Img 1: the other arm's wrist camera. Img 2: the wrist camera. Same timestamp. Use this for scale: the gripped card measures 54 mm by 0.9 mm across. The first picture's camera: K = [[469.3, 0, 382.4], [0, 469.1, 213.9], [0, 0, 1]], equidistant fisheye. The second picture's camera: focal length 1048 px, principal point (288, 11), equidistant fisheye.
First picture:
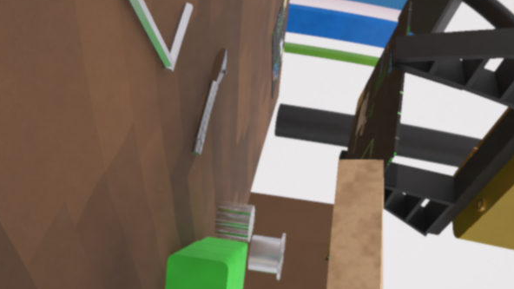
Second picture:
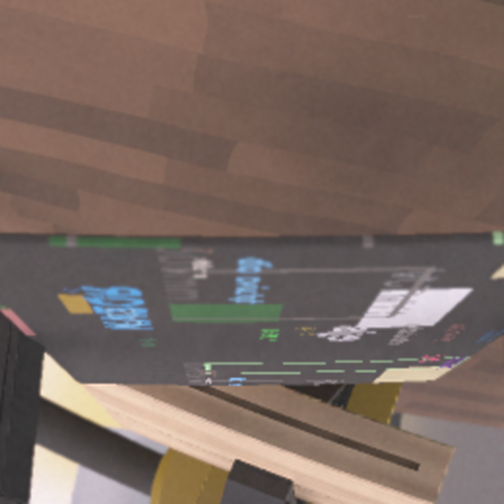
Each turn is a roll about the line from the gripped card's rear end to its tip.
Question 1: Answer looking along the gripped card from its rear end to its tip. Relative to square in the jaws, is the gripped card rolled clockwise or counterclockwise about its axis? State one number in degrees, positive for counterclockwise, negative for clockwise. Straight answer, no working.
2

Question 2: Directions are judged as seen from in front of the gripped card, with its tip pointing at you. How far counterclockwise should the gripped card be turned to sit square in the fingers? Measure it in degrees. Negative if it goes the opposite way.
2
